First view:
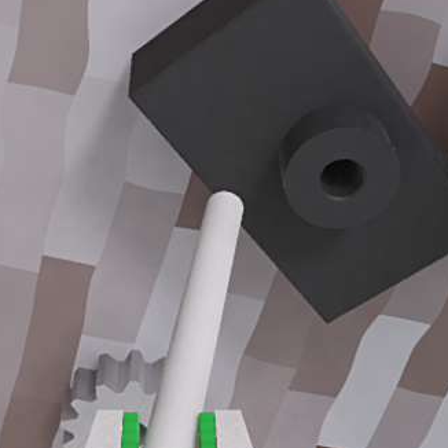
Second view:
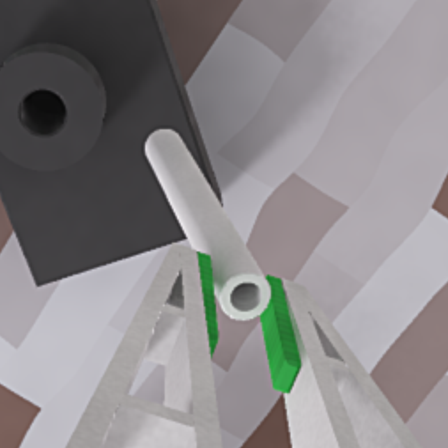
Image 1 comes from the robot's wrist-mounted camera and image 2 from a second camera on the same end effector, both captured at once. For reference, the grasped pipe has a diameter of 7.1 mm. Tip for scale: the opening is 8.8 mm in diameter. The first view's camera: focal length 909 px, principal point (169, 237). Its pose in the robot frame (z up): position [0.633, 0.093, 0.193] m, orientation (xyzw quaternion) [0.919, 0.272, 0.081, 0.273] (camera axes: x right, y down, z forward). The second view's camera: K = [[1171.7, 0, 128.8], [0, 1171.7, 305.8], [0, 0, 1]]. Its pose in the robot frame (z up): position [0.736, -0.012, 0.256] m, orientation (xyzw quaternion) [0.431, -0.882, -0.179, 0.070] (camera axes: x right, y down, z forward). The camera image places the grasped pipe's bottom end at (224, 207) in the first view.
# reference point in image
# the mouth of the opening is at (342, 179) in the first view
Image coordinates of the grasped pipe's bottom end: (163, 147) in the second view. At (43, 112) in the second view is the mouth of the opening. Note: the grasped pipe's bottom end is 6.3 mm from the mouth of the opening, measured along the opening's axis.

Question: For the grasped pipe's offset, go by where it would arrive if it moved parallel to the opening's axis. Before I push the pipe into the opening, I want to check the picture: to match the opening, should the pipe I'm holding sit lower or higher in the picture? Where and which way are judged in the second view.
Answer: higher

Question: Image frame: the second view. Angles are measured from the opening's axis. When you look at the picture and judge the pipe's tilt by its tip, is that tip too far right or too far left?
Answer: The tip is too far left.

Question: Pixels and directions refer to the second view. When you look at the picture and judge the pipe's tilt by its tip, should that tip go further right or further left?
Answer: The tip should go further right.

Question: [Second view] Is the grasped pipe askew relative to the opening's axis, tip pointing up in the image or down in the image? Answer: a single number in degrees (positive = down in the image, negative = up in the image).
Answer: -3

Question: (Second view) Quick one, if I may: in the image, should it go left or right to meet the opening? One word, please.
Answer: left

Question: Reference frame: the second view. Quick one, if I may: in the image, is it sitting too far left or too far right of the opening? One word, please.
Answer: right
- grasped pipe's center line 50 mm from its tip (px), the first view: (184, 379)
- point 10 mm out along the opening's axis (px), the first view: (350, 205)
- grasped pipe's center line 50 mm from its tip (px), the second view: (217, 244)
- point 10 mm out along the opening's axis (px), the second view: (37, 124)
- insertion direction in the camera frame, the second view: [0.03, -0.38, 0.93]
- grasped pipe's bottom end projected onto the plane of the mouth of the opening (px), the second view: (164, 139)
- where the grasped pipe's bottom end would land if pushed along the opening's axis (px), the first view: (223, 191)

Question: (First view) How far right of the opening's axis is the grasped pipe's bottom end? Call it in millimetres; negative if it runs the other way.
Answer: -24

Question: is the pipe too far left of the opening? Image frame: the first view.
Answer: yes
